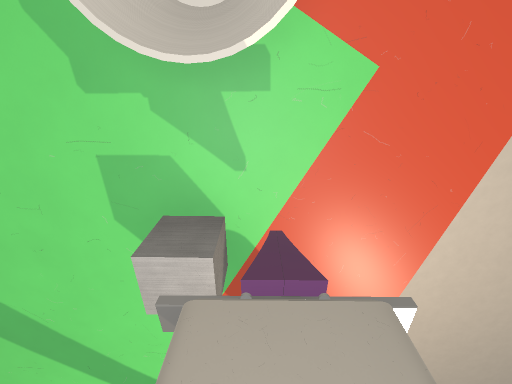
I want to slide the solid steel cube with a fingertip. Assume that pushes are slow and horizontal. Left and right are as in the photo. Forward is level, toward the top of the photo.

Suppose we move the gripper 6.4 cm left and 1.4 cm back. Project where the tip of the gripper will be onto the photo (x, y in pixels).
(189, 250)

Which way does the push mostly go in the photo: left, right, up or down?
left

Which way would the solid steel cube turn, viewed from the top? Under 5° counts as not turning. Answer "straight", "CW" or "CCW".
CCW

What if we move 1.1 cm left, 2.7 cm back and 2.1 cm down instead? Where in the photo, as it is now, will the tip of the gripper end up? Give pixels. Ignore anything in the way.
(260, 248)
